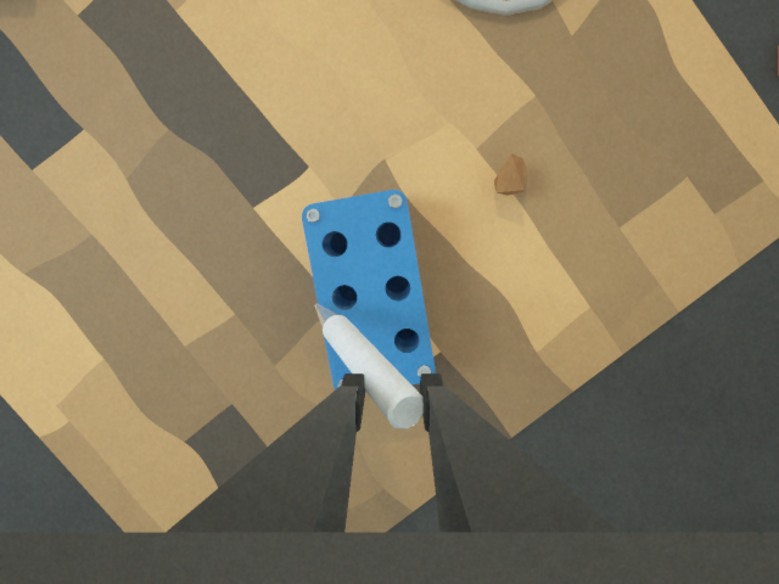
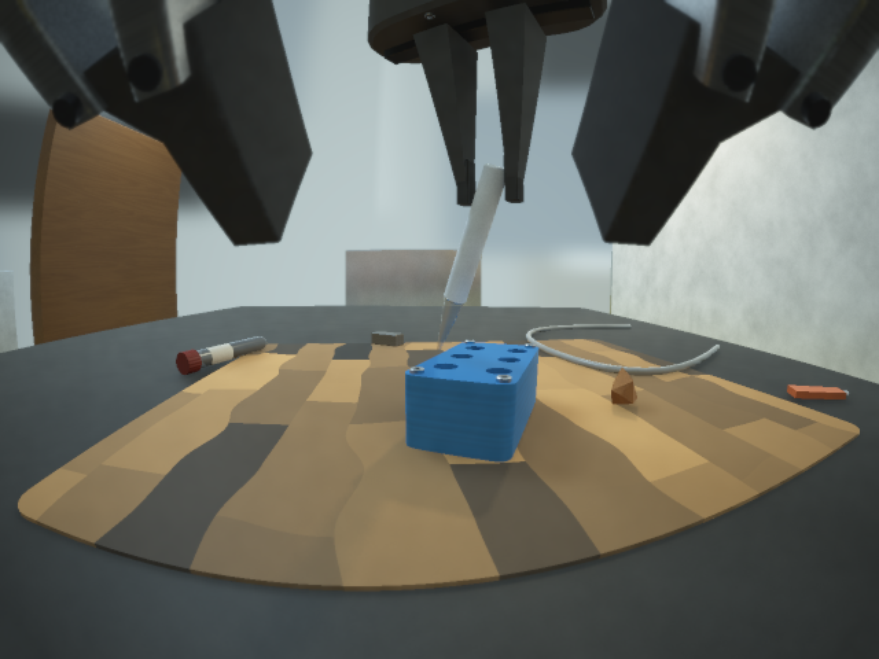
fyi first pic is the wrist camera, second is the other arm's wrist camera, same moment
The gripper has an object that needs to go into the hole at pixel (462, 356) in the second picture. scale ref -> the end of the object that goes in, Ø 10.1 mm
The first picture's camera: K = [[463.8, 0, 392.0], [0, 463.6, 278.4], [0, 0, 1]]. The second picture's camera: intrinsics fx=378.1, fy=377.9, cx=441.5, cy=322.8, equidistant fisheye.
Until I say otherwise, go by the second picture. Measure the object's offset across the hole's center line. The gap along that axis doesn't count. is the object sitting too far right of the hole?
no
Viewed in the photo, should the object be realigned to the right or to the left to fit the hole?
Right
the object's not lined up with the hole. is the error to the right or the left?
to the left
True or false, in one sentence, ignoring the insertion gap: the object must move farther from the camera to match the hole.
False, it must not move farther from the camera.
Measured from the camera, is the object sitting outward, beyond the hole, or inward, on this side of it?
Outward
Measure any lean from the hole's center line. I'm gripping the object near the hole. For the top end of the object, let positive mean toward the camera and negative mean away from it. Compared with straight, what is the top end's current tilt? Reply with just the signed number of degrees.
20
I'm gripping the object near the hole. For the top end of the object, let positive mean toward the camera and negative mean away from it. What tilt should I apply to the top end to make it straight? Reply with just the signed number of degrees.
-20
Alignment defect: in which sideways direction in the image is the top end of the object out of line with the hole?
Right
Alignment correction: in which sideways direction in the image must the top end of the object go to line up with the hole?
Left
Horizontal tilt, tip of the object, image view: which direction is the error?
Left
